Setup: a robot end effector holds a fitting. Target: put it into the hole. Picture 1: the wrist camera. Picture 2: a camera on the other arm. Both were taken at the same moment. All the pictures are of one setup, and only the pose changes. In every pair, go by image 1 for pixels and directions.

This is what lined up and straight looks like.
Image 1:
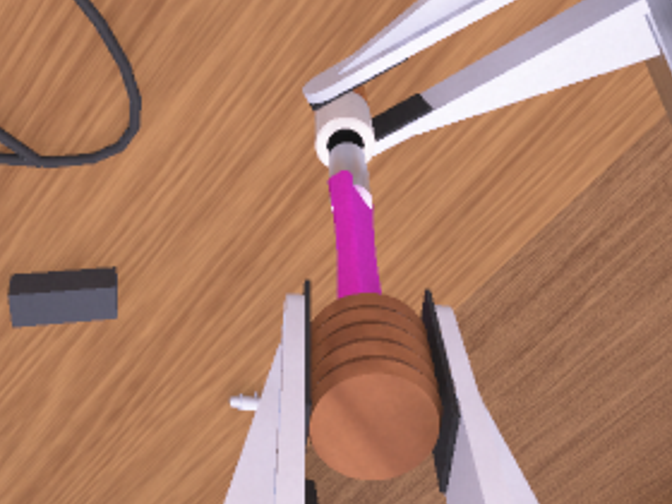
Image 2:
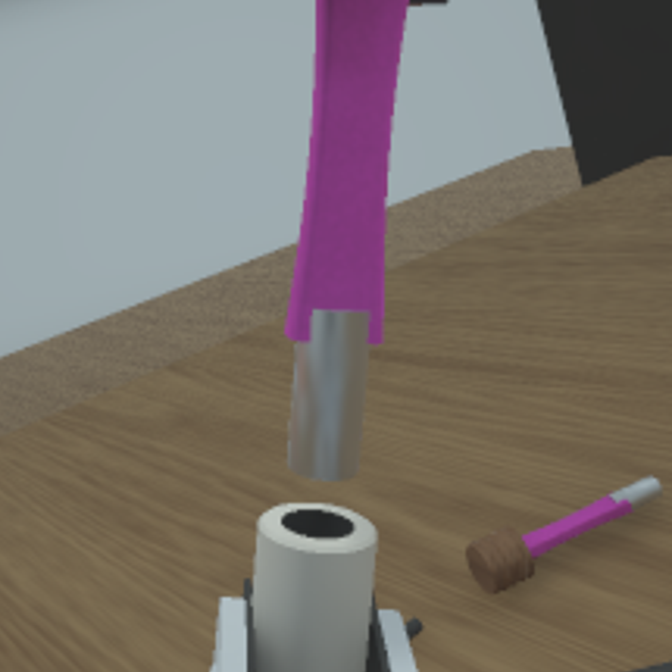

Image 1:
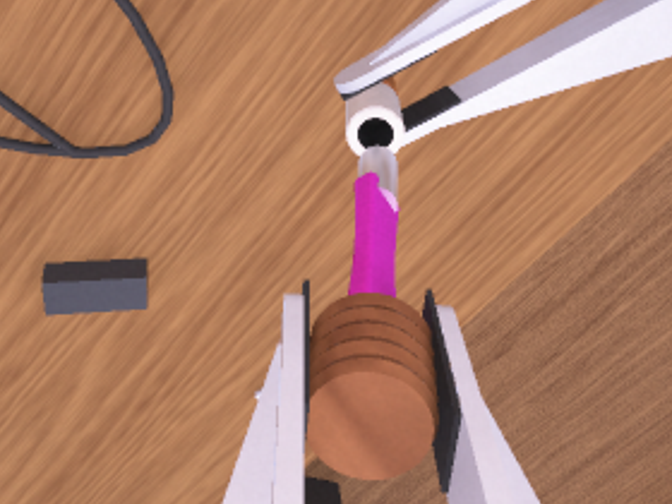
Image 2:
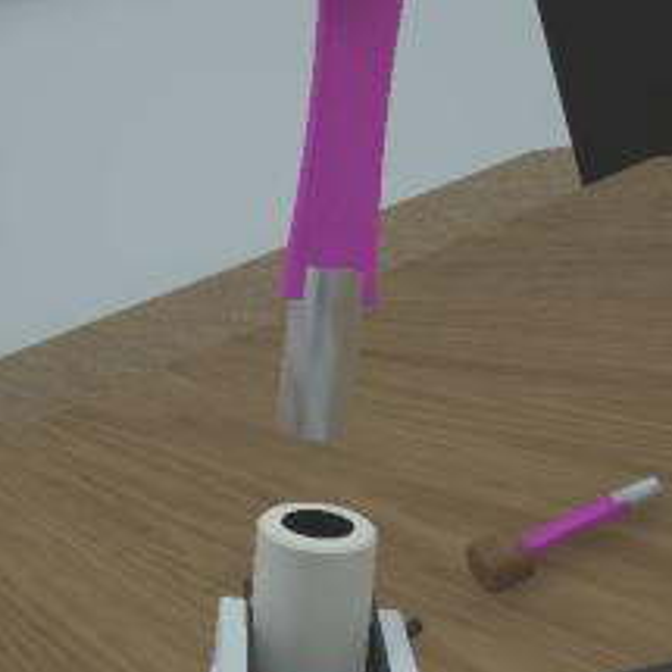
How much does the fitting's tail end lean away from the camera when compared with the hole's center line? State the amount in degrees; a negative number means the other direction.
-1
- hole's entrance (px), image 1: [375, 134]
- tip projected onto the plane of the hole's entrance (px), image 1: [375, 140]

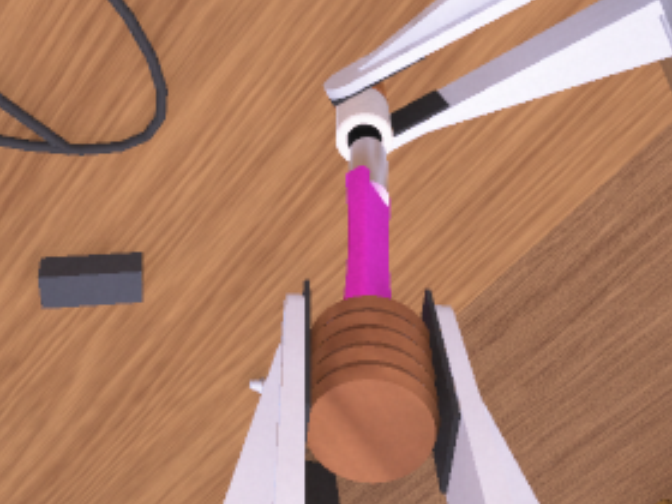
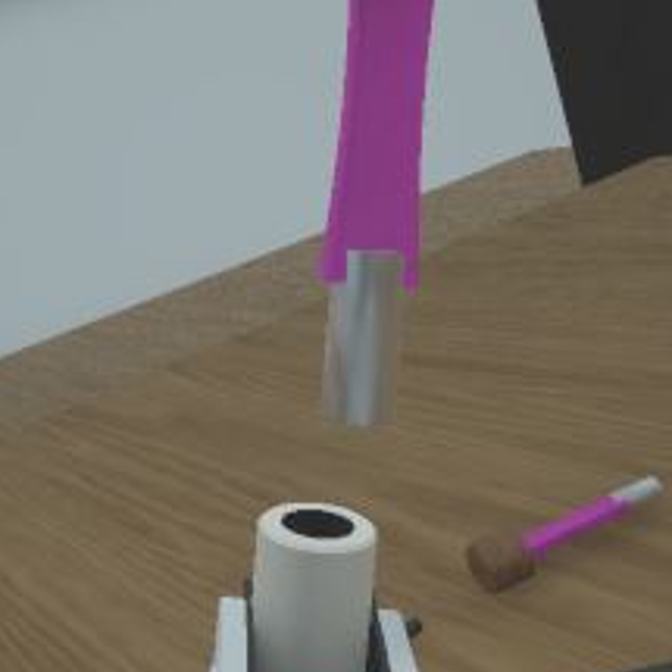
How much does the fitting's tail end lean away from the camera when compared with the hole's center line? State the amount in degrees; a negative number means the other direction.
1
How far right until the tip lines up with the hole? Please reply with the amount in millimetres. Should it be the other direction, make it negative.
-0.4
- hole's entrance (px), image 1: [364, 140]
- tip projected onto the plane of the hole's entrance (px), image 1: [365, 126]

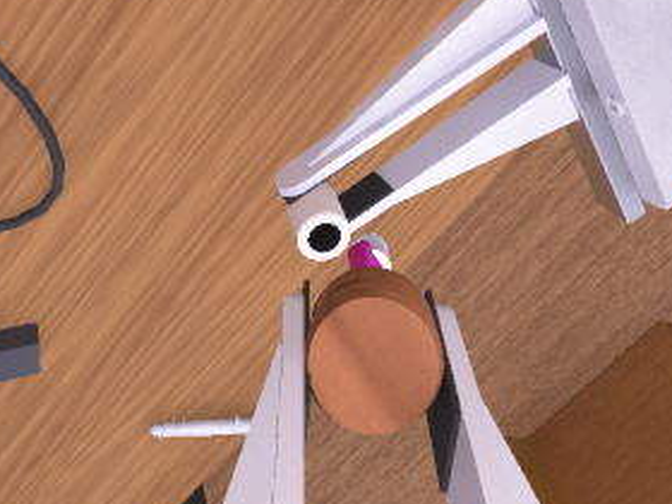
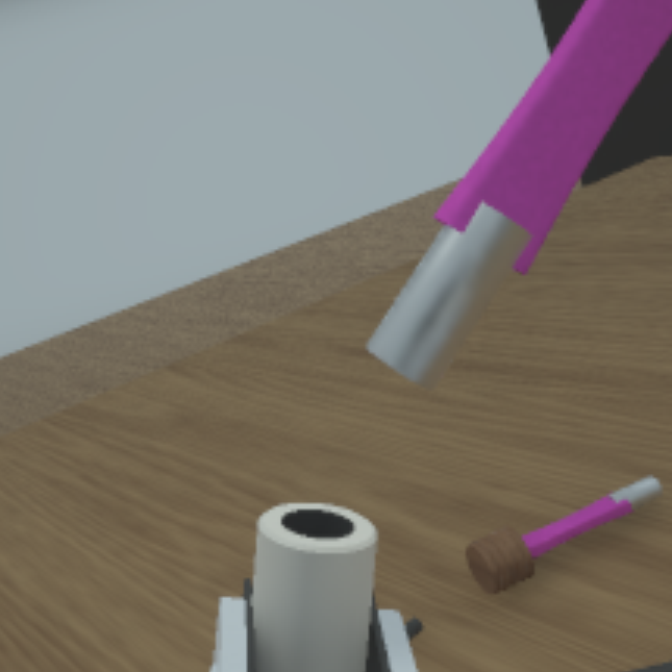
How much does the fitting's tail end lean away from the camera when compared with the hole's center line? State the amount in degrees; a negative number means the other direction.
-28
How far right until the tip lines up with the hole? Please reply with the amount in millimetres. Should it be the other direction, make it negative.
-6.9
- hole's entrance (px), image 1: [324, 237]
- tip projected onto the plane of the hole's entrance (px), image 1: [347, 201]

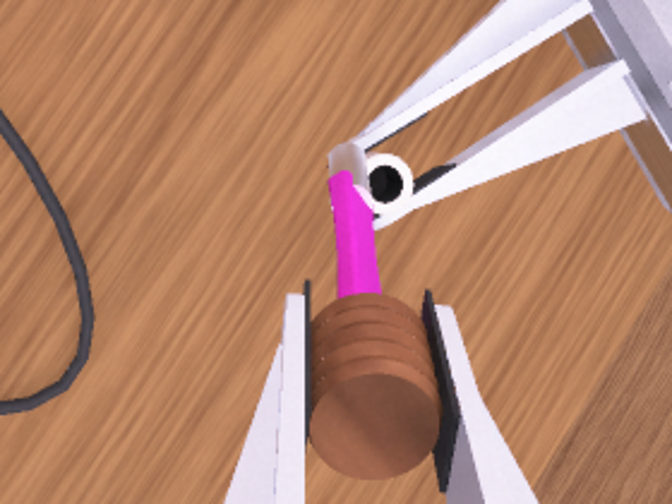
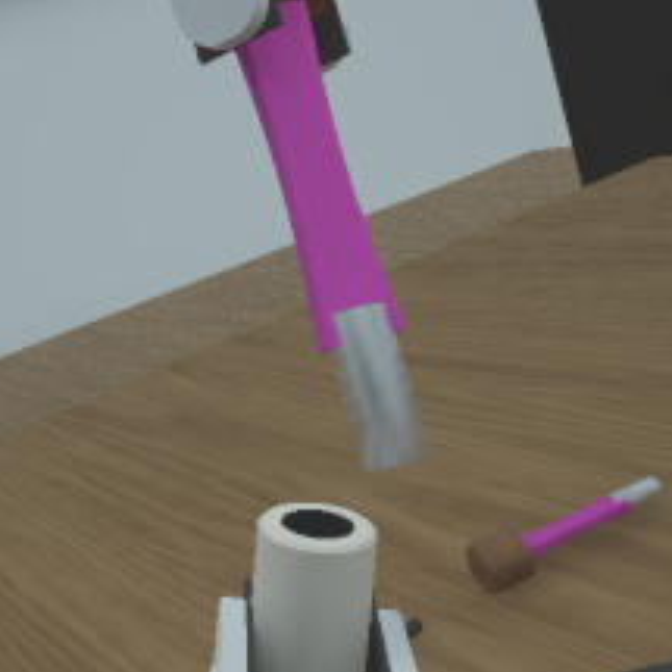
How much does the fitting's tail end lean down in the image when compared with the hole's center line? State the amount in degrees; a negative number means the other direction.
26
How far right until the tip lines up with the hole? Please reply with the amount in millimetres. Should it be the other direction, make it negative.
8.0
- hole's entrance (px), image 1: [385, 184]
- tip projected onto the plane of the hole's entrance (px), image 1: [342, 158]
